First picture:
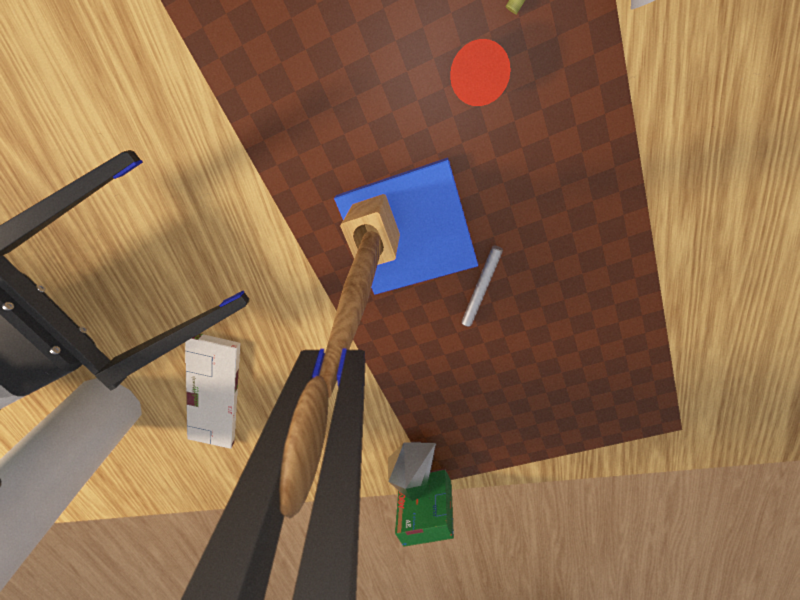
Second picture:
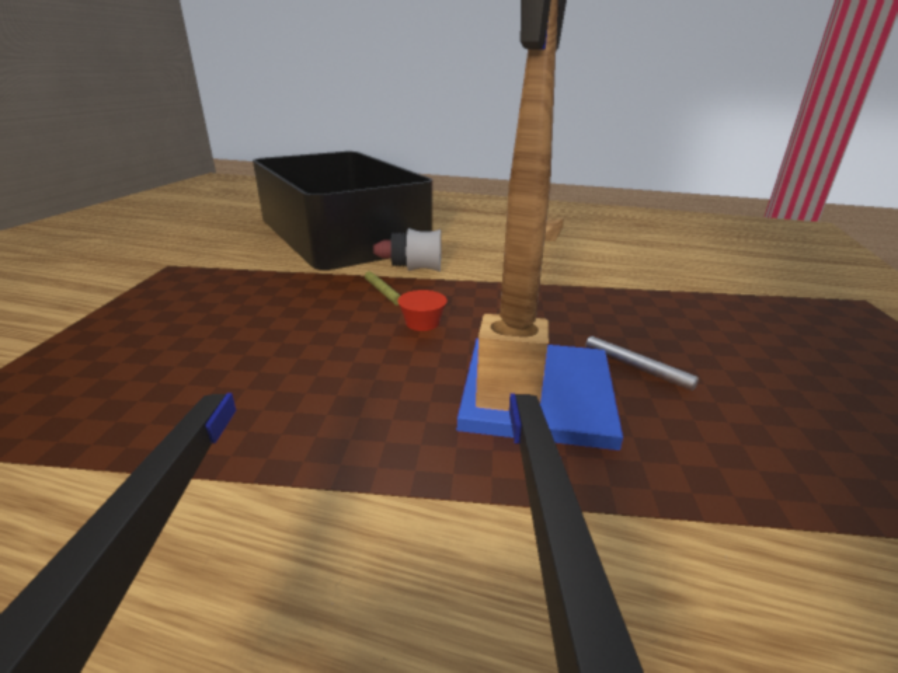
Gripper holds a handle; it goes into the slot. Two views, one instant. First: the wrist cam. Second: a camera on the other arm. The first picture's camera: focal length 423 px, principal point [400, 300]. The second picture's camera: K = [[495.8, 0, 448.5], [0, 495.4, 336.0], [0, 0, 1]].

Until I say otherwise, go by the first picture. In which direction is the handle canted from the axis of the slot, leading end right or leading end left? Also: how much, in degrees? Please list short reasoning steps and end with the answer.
Leading end at [372, 242]
50 mm back along its center line: [359, 282]
If it were straight, that would be at [359, 282]
The difference has a component of 0.0 px left
At about 2.17 px/mm, that's 0.0 / 2.17 = 0.0 mm
Its back end leans asin(0.0 / 50) = 0° that way
So: 0°
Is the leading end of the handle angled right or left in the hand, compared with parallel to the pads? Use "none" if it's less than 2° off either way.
right
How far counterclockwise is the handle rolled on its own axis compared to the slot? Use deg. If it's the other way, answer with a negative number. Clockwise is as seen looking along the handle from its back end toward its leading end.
-19
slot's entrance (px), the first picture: [368, 242]
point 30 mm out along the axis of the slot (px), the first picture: [360, 263]
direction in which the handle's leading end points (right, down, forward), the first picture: [0.07, -0.49, 0.87]
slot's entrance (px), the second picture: [514, 328]
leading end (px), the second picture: [516, 325]
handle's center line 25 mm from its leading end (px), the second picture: [521, 273]
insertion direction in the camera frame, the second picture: [-0.01, 0.87, 0.49]
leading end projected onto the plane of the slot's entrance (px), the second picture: [516, 325]
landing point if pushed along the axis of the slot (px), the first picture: [372, 242]
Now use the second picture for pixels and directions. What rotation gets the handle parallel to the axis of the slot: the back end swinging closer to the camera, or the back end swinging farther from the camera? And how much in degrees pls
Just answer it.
0°
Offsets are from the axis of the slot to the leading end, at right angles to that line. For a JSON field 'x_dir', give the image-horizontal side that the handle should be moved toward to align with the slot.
left
